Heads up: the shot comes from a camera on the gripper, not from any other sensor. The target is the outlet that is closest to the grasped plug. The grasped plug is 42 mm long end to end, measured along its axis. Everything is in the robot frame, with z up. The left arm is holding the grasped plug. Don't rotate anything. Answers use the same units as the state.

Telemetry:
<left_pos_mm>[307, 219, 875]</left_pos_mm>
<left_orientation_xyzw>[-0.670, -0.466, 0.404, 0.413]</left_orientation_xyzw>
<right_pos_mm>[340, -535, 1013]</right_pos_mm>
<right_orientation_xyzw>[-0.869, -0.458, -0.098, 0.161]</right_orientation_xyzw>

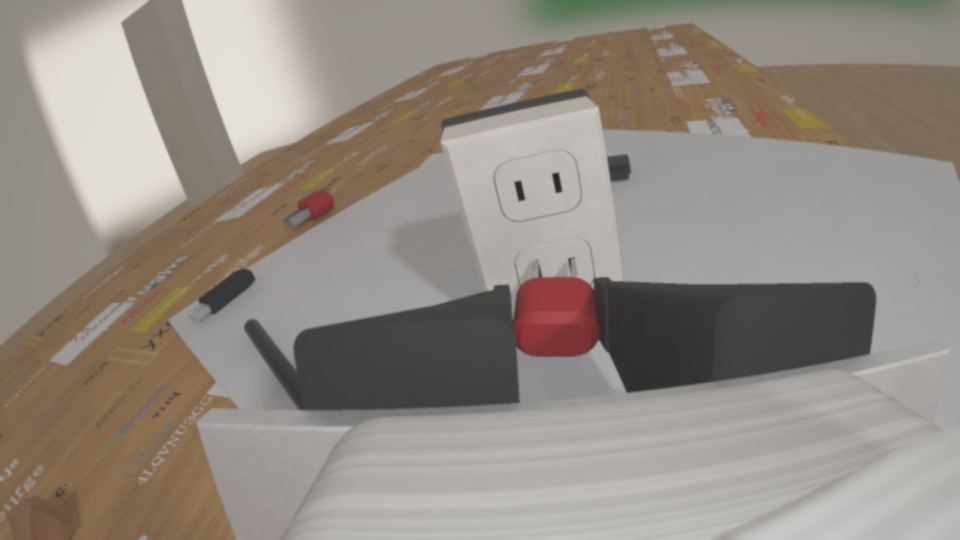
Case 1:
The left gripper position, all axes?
[307, 219, 875]

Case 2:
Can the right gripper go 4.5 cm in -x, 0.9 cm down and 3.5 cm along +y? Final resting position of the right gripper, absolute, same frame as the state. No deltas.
[295, -500, 1004]

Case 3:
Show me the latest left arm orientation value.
[-0.670, -0.466, 0.404, 0.413]
